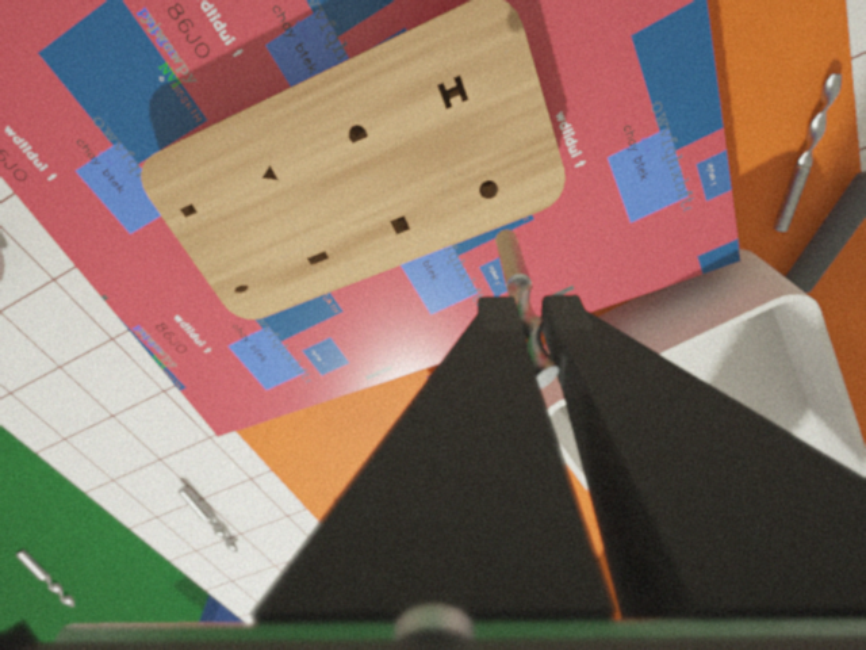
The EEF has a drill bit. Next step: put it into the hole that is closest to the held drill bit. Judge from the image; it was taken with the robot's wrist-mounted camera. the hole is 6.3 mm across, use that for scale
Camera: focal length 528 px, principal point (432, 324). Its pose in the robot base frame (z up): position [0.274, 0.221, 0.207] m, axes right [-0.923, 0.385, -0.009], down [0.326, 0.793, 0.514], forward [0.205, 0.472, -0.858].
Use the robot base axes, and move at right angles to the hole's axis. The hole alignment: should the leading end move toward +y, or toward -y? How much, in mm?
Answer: 0 mm
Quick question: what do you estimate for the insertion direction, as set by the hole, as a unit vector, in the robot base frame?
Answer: [0.00, 0.00, -1.00]
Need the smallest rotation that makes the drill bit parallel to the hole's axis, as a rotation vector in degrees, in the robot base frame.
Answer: [1, 0, 0]
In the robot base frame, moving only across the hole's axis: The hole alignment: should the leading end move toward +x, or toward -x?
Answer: +x
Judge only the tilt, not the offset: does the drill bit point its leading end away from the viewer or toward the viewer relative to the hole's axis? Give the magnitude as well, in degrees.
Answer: Toward, 1 deg
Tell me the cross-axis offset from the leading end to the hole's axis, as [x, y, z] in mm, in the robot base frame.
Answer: [0.9, -0.2, 0.0]
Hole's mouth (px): (488, 189)
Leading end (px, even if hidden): (506, 238)
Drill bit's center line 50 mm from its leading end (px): (538, 352)
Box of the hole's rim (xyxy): [478, 180, 498, 199]
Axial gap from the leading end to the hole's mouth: 43 mm
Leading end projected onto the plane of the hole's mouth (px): (491, 189)
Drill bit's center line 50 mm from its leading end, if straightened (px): (538, 348)
